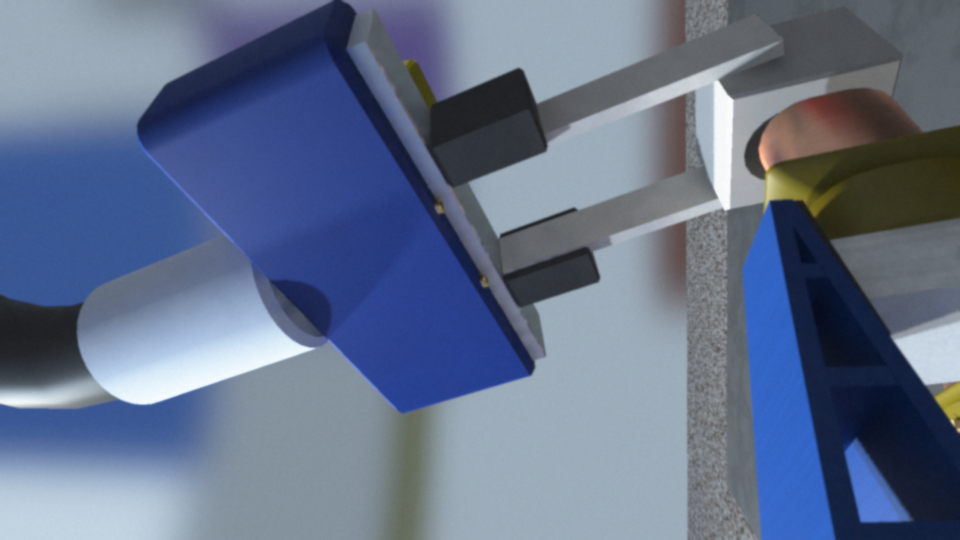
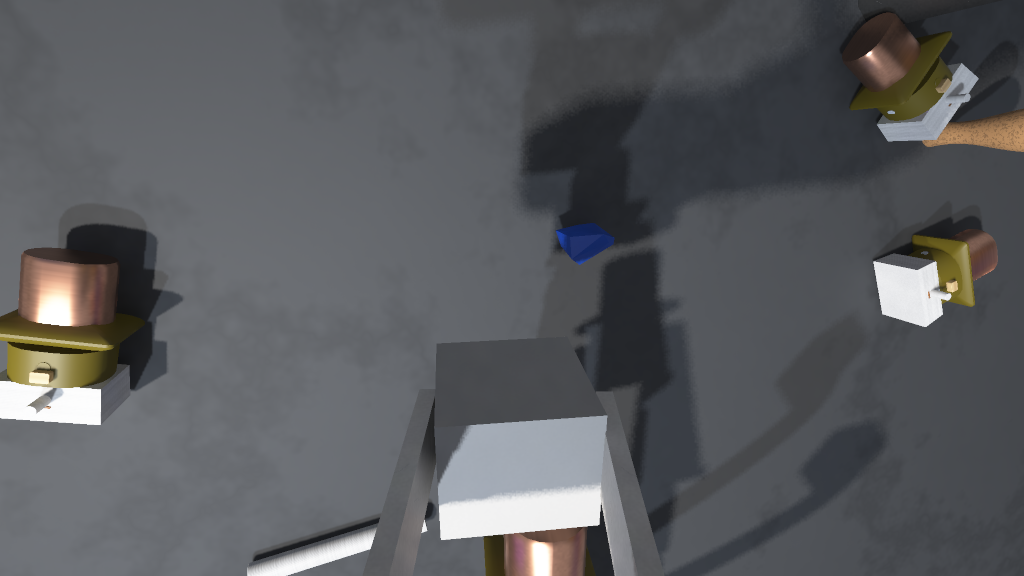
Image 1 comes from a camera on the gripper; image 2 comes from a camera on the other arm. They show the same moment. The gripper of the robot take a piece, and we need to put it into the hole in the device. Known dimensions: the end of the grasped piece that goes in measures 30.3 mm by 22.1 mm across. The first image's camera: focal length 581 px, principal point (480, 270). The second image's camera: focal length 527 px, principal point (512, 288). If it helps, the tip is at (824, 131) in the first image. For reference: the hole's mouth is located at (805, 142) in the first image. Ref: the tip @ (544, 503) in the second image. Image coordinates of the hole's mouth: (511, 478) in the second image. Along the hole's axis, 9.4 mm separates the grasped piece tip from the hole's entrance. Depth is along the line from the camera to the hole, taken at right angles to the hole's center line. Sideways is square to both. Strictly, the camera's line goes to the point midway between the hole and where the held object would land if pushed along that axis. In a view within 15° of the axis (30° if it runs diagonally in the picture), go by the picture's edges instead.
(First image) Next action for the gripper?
Tilt the piece's back end 3° to the right, pivoting on its tip. Move the piece 5 mm to the left and 8 mm further from the camera. Then slide it straight in.
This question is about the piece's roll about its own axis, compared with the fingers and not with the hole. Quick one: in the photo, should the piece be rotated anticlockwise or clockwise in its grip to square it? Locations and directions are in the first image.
It should be rotated clockwise in its grip.
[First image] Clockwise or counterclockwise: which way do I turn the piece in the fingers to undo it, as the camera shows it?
clockwise
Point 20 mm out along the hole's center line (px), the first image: (839, 187)
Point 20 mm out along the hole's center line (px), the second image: (511, 535)
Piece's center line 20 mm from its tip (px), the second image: (542, 561)
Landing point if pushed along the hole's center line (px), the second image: (545, 476)
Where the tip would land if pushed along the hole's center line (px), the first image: (808, 112)
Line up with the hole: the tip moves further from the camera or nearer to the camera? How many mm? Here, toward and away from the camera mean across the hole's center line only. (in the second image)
Nearer, 1 mm
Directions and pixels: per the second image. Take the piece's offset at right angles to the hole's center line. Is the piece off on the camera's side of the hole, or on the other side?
the other side
